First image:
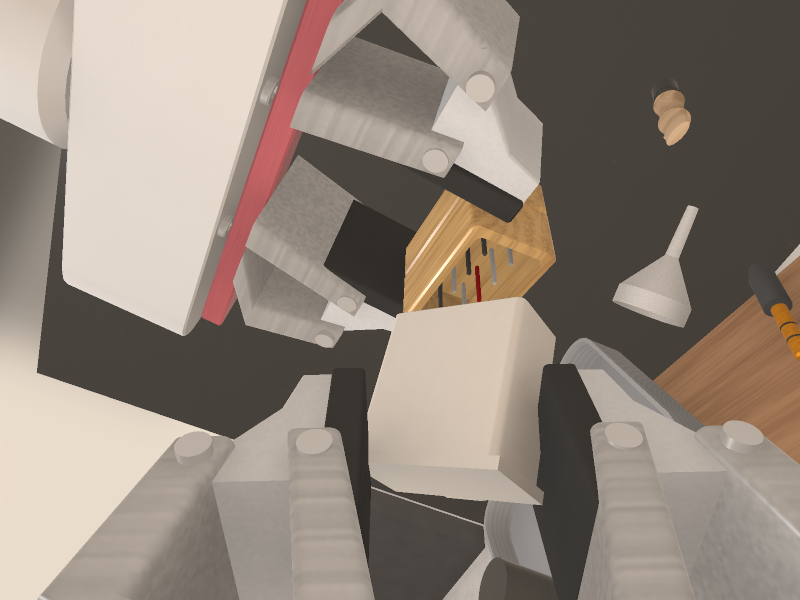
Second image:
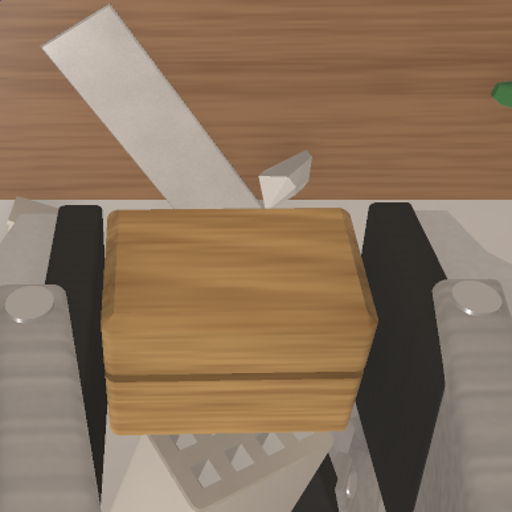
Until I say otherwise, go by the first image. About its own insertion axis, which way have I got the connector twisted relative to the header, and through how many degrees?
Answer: Clockwise, through 31 degrees.

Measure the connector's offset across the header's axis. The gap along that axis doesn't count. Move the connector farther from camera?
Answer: Yes

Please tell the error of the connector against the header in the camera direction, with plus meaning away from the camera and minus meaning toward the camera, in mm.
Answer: -4 mm

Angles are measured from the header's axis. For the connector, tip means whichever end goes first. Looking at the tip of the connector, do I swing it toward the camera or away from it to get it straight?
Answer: Away

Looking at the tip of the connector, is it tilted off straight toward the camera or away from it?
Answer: Toward

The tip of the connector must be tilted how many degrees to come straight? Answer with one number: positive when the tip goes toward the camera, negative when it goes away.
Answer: -9°

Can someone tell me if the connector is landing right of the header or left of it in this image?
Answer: It's landing left of it.

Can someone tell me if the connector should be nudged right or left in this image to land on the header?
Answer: It should be nudged right.

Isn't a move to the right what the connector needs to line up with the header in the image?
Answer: Yes

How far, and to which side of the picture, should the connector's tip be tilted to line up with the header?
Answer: 14° to the left

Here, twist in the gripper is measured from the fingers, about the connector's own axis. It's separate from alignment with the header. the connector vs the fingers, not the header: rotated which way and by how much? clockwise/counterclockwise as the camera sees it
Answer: counterclockwise, 35°

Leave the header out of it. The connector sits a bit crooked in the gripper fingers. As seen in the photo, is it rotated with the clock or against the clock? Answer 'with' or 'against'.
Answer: against
